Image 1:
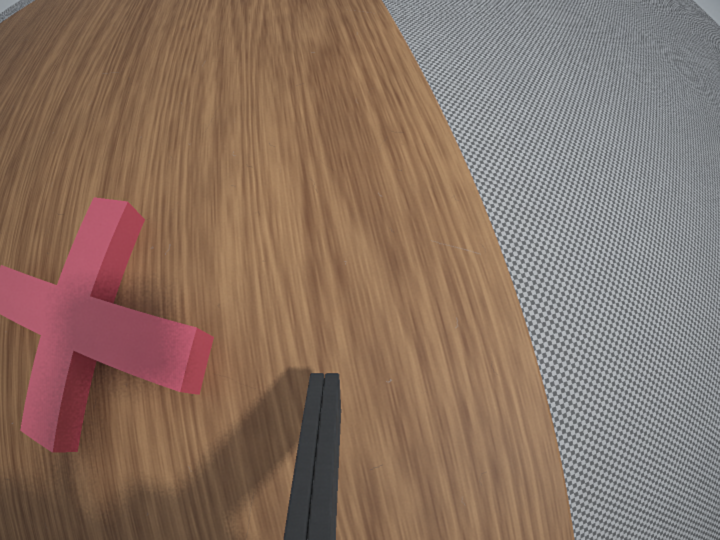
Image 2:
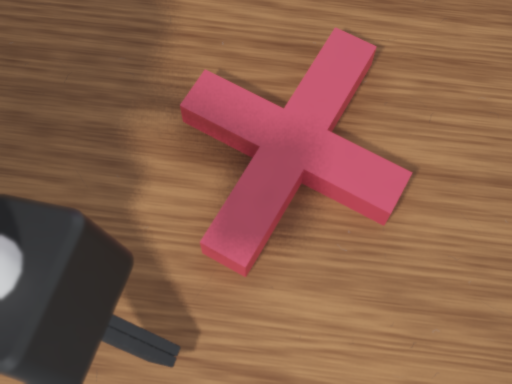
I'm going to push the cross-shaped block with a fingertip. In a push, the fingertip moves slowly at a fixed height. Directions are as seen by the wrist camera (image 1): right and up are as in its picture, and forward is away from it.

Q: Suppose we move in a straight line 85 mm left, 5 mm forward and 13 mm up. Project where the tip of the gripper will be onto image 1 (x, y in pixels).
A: (102, 334)

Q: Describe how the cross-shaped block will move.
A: It slides along with almost no turn.

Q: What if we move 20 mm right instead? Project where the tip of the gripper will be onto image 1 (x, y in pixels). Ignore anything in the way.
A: (394, 391)
